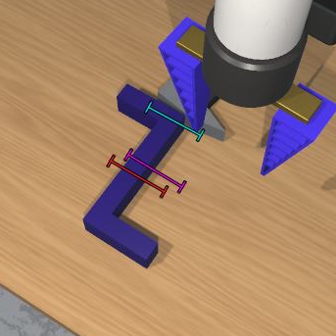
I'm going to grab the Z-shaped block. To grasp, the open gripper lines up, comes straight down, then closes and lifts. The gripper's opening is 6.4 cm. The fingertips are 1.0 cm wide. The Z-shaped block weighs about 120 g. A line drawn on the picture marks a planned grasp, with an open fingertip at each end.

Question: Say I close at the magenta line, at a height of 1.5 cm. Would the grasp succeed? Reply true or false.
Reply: true
